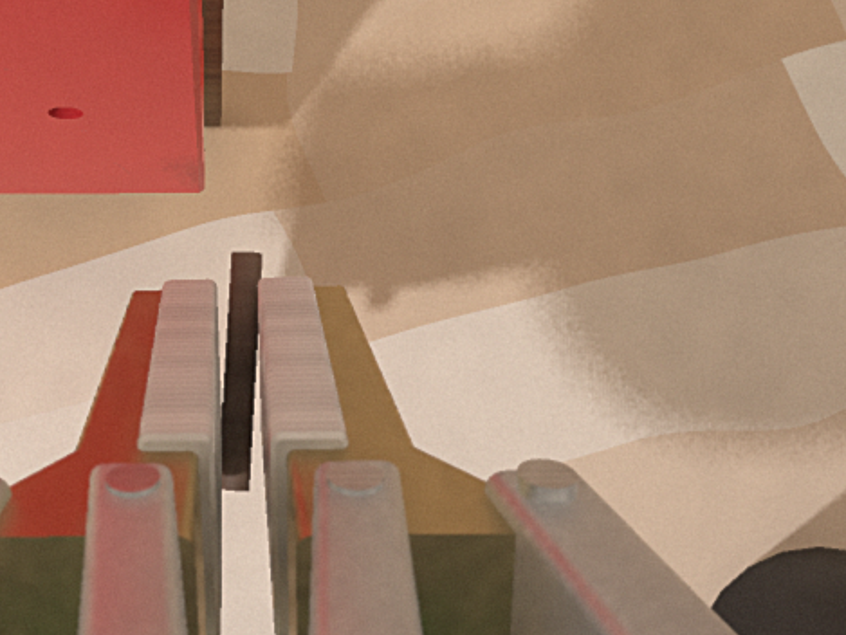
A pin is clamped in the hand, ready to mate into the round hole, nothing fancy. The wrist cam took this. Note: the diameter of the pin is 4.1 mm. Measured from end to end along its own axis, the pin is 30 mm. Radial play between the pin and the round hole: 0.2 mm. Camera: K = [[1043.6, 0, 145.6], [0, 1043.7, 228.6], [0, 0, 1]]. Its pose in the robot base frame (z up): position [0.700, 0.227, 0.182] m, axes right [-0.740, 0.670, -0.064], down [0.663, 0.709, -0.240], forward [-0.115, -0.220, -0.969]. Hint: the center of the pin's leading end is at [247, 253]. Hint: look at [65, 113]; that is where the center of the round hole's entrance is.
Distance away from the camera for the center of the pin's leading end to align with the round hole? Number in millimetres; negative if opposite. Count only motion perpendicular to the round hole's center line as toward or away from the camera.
-13.5

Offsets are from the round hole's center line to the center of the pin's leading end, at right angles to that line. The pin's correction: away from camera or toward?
Toward the camera.

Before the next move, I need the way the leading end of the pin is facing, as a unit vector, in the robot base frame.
[-0.72, -0.68, 0.08]

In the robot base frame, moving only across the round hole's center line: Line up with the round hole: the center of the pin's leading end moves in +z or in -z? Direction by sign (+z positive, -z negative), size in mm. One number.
14.7

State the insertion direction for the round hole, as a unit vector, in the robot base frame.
[-0.68, -0.73, 0.00]

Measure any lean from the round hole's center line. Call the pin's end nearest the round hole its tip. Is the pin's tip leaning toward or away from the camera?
It's leaning toward the camera.

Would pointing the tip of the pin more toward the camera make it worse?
Yes

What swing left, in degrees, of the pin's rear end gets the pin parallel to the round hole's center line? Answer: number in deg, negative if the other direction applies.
-3.6

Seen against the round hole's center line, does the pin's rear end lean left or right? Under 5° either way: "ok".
ok
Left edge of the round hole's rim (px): [47, 113]
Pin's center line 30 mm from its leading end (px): [233, 486]
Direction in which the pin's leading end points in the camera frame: [0.07, -0.98, 0.16]
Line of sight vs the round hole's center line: 69.9°

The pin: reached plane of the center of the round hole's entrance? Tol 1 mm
No
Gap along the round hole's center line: 14.5 mm
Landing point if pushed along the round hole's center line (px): [245, 149]
